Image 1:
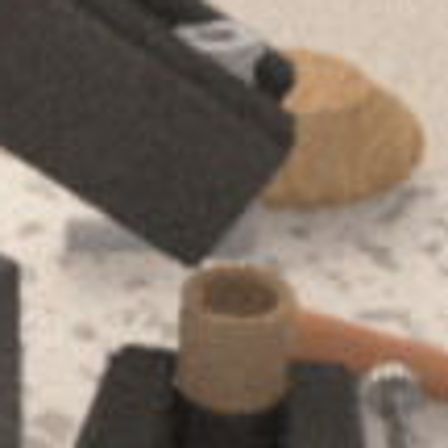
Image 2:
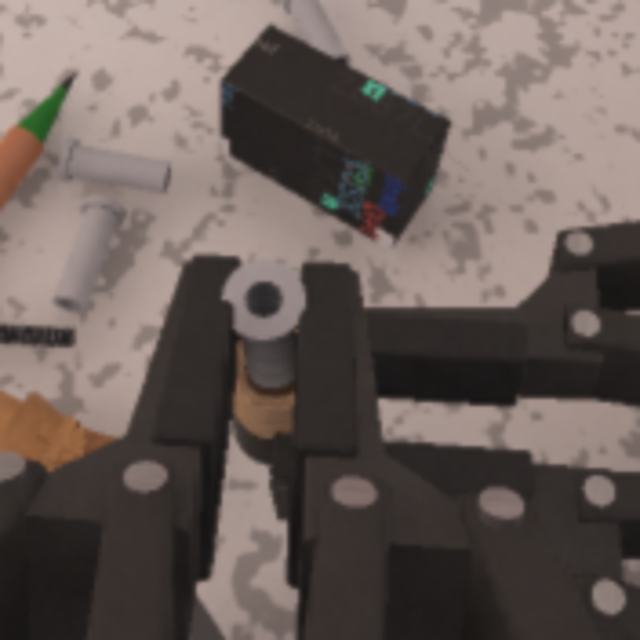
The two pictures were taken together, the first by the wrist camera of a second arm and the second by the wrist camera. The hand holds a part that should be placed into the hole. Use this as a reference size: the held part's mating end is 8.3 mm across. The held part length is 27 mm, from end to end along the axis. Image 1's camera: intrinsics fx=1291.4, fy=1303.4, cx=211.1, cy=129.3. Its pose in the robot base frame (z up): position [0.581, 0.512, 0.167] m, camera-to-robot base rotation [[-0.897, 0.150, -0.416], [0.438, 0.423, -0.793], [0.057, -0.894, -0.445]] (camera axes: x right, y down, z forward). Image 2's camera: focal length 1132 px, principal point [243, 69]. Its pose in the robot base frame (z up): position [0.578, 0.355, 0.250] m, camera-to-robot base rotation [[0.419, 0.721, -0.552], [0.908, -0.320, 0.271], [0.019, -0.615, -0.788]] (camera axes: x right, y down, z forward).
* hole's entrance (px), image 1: [238, 291]
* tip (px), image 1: [226, 246]
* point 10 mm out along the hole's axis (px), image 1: [244, 220]
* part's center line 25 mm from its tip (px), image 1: [216, 52]
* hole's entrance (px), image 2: [275, 365]
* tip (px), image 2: [272, 361]
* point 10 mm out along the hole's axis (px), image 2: [276, 338]
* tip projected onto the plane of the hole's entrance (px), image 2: [272, 377]
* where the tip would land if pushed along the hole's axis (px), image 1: [223, 288]
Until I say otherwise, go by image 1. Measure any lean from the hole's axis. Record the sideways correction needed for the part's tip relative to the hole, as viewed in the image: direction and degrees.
Left, 7°
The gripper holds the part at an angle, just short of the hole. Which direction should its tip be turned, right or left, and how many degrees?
Left, 7 degrees
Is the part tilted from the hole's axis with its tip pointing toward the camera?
yes
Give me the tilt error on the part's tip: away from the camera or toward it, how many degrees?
Toward the camera, 3°
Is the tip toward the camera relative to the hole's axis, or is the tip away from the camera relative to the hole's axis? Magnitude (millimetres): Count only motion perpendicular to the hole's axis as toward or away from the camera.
away, 0.4 mm
